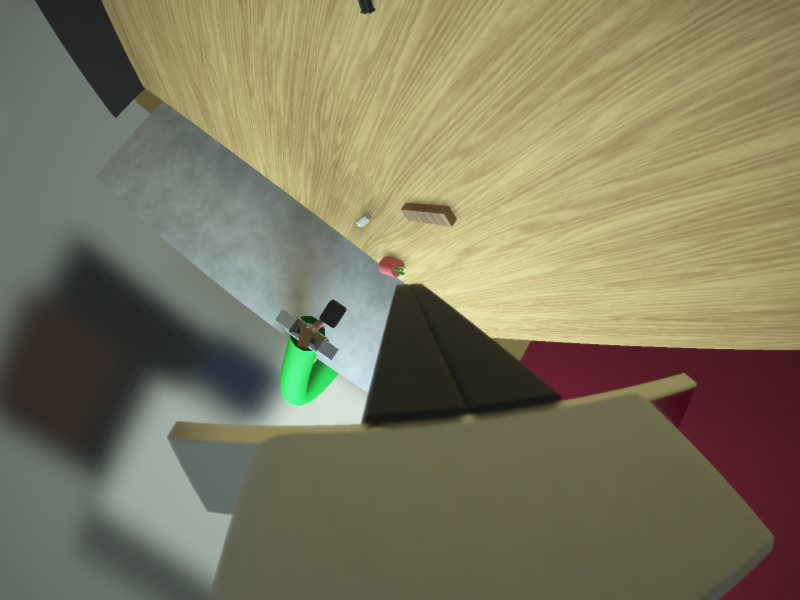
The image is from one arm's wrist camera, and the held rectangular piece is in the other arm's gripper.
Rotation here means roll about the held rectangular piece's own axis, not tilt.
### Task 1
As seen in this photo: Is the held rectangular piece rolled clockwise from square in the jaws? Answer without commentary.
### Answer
No
